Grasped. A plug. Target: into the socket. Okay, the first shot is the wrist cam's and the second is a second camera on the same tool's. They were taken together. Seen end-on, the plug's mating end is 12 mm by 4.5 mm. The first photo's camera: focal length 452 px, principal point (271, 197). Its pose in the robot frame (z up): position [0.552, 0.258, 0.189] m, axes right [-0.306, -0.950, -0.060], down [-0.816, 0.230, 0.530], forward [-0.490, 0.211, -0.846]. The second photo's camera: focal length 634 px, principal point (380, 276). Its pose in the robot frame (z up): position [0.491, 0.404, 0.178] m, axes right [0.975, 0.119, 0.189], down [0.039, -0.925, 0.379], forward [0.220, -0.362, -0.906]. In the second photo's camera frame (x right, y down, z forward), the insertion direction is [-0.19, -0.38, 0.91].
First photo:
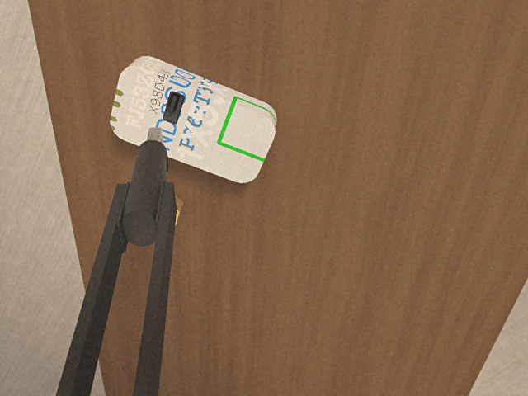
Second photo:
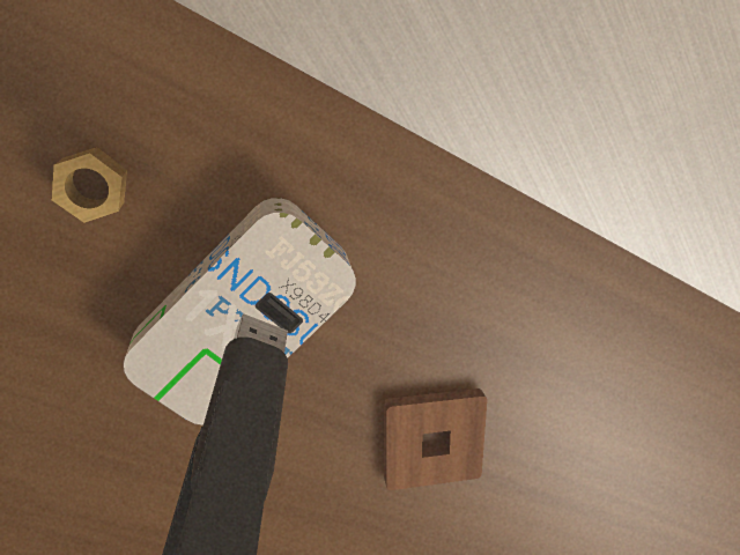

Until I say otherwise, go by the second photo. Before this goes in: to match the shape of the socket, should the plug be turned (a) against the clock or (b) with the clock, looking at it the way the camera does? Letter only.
b
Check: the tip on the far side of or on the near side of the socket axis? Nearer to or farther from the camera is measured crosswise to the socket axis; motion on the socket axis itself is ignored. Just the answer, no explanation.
near side
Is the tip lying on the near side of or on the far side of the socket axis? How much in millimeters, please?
5 mm to the near side
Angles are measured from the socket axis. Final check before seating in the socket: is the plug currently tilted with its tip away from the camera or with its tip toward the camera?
It is tilted with its tip 6.6° toward the camera.
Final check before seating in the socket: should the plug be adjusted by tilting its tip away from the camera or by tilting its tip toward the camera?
It should be adjusted by tilting its tip 6.6° away from the camera.
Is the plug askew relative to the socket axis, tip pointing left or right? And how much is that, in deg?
8.2° right
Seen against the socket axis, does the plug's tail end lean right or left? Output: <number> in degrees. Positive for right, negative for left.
-8.2
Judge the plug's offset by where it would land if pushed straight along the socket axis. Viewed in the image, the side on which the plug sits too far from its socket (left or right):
Left
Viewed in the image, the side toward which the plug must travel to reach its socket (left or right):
Right
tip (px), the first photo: (157, 141)
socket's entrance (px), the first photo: (173, 107)
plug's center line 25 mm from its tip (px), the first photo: (150, 177)
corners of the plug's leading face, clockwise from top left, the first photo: (149, 127), (161, 127), (164, 154), (153, 154)
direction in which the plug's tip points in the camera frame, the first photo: [-0.11, -0.60, 0.80]
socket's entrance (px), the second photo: (279, 313)
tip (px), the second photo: (262, 328)
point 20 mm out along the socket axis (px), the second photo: (283, 347)
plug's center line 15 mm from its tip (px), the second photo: (254, 364)
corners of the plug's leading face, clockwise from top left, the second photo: (243, 312), (288, 330), (281, 343), (236, 326)
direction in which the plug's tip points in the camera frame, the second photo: [-0.05, -0.49, 0.87]
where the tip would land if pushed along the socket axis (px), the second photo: (261, 298)
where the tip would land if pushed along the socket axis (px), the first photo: (169, 122)
